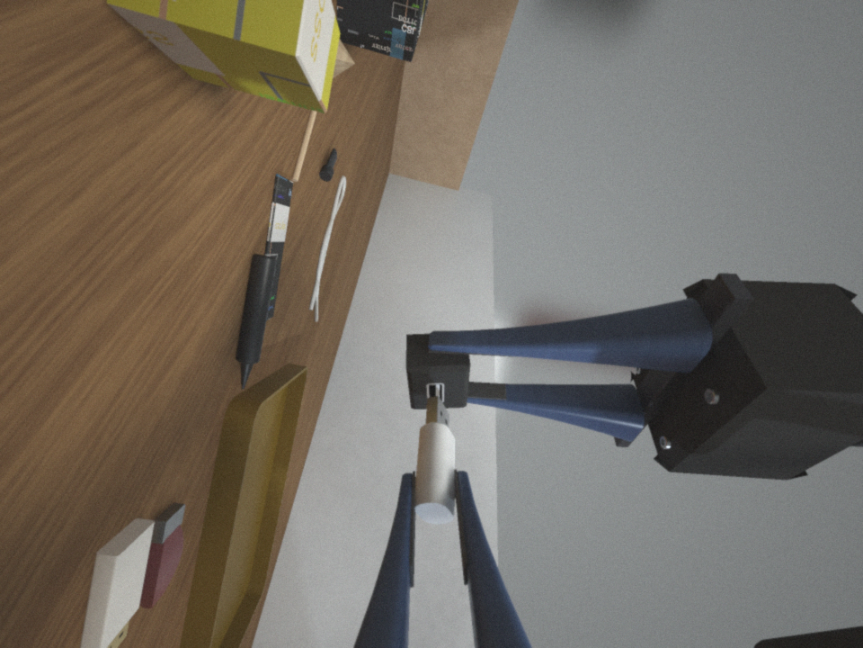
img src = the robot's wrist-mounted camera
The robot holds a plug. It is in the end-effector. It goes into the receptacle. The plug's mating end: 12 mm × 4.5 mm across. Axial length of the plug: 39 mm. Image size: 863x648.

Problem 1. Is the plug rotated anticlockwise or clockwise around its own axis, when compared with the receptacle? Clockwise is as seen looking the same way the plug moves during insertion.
Anticlockwise
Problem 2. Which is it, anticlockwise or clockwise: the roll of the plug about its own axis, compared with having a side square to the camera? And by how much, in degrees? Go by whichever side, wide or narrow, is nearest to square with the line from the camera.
Anticlockwise, 22.0 degrees
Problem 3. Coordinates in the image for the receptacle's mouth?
[435, 393]
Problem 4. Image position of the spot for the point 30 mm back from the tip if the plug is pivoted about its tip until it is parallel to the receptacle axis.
[442, 489]
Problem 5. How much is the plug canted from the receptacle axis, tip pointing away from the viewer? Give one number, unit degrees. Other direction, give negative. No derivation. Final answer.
8.0
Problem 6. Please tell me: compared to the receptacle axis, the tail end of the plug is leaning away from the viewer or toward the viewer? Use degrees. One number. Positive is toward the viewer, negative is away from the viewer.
8.0
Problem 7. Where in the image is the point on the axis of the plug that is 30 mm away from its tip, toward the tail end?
[435, 484]
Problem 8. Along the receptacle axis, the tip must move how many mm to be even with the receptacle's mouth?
5.4 mm
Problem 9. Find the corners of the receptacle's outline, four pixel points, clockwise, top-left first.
[428, 384], [442, 384], [442, 401], [429, 402]
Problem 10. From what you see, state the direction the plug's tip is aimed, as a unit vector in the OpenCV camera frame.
[0.04, -0.65, 0.76]
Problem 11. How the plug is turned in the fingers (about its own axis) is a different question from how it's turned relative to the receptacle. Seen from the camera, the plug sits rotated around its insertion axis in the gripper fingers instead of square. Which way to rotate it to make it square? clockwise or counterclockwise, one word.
clockwise
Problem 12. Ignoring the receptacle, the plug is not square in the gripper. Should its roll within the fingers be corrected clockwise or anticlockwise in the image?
Clockwise
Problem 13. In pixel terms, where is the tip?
[438, 406]
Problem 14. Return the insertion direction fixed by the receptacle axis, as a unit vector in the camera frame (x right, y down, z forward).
[-0.03, -0.74, 0.67]
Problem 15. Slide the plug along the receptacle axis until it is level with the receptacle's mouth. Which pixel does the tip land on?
[437, 393]
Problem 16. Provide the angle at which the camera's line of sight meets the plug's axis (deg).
52.5 degrees
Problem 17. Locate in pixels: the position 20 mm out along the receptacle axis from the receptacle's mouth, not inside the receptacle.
[437, 443]
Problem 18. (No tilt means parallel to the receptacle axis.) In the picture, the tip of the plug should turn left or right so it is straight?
left
